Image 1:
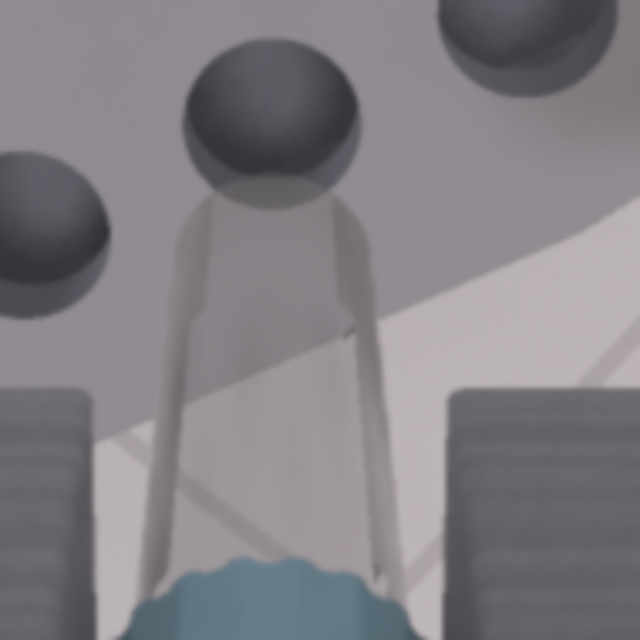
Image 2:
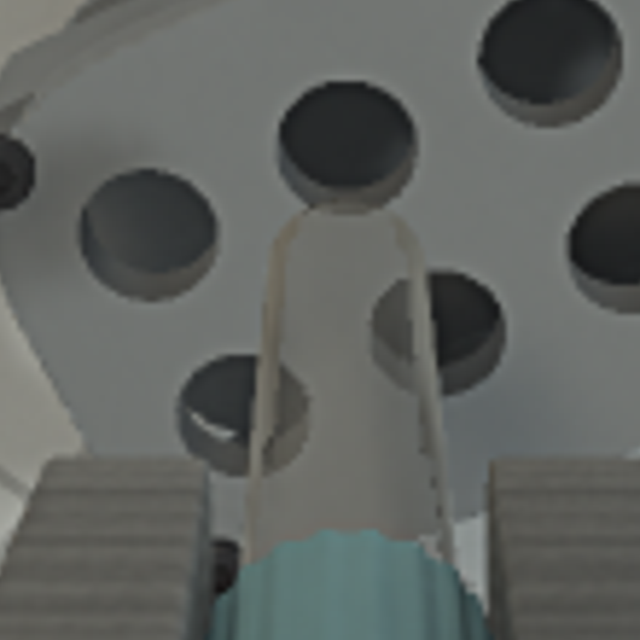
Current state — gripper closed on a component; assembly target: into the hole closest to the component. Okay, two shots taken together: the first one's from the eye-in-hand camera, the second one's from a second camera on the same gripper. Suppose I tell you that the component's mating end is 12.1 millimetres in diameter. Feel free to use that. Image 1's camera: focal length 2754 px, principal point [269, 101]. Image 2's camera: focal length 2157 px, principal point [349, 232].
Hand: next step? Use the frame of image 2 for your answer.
It's lined up and straight, so guide it straight in.
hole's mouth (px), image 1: [272, 124]
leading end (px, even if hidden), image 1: [272, 264]
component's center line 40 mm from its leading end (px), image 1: [271, 551]
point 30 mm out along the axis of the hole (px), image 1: [272, 265]
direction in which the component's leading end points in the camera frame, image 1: [0.00, -0.28, 0.96]
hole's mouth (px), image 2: [346, 148]
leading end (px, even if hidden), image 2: [346, 268]
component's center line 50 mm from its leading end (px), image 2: [348, 598]
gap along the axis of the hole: 30 mm
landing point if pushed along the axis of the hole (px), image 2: [346, 148]
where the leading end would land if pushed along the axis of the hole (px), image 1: [272, 124]

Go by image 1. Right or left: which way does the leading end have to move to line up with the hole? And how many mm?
0 mm
